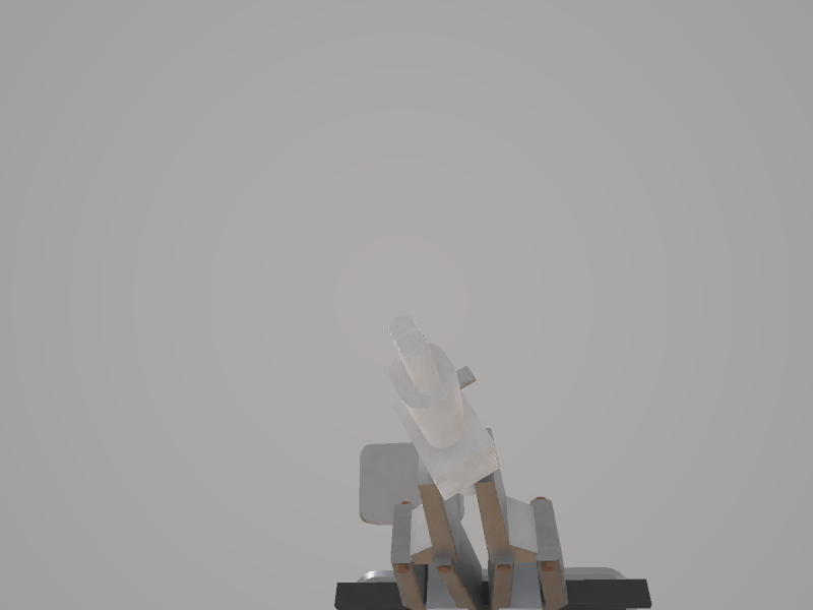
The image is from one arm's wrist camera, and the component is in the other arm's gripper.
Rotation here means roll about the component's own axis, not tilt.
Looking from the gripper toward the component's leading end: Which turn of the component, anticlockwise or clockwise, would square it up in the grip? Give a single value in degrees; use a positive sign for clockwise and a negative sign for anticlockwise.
-28

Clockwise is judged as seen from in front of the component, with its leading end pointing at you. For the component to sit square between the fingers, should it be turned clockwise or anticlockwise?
clockwise

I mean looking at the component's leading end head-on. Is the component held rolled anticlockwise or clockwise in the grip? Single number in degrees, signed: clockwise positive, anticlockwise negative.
-28

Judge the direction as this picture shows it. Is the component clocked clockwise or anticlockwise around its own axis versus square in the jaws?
anticlockwise
